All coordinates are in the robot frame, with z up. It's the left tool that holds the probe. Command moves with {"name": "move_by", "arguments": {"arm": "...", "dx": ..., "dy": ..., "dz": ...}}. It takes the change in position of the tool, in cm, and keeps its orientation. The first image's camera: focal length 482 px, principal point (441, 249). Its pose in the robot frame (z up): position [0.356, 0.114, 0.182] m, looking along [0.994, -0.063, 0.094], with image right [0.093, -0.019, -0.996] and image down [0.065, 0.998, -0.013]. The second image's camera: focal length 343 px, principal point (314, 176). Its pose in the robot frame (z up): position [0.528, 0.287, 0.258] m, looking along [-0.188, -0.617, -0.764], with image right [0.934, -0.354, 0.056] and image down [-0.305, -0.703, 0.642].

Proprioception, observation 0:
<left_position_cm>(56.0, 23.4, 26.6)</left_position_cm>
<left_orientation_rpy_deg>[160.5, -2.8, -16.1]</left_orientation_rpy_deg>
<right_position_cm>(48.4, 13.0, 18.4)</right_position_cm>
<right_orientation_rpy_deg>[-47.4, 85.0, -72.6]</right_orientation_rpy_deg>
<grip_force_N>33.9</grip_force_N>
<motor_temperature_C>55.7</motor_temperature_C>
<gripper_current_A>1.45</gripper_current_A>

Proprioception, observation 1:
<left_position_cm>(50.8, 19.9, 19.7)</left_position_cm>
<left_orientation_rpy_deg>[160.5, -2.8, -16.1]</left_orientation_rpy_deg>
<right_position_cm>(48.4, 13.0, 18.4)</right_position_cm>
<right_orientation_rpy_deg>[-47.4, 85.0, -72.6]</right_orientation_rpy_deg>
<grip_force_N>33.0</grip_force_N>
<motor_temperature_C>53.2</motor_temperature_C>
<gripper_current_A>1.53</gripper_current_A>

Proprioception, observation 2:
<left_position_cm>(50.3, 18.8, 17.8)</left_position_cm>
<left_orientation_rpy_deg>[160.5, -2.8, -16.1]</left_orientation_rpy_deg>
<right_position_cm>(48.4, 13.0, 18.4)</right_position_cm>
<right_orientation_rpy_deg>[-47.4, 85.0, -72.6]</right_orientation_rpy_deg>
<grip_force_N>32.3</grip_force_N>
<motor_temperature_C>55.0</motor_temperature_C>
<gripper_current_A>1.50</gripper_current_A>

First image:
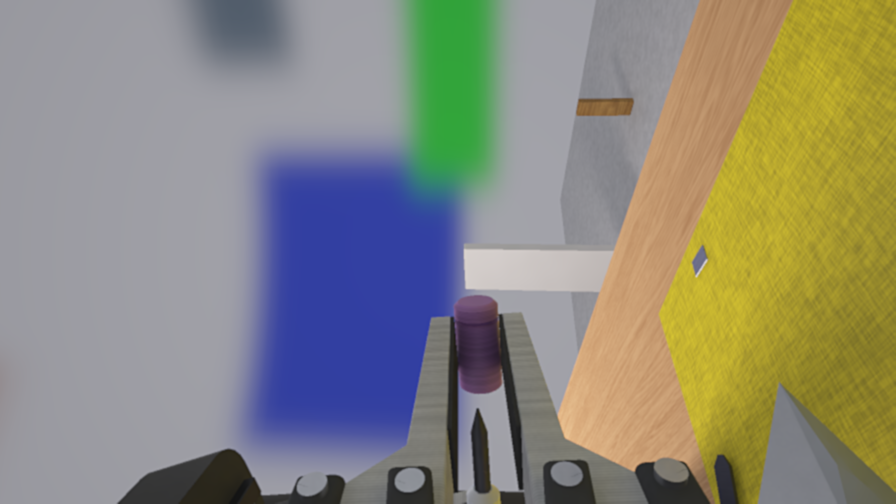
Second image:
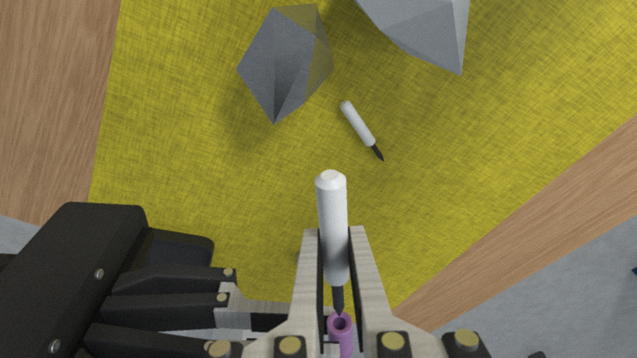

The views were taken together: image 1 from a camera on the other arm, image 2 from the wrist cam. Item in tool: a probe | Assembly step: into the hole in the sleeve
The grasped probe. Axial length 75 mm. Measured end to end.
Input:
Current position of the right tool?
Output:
(48.4, 13.0, 18.4)
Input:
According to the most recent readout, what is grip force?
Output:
32.3 N
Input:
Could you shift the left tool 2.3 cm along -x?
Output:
{"name": "move_by", "arguments": {"arm": "left", "dx": -2.3, "dy": 0.0, "dz": 0.0}}
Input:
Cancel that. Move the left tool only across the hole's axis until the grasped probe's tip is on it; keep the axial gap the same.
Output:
{"name": "move_by", "arguments": {"arm": "left", "dx": 0.0, "dy": 0.0, "dz": -0.1}}
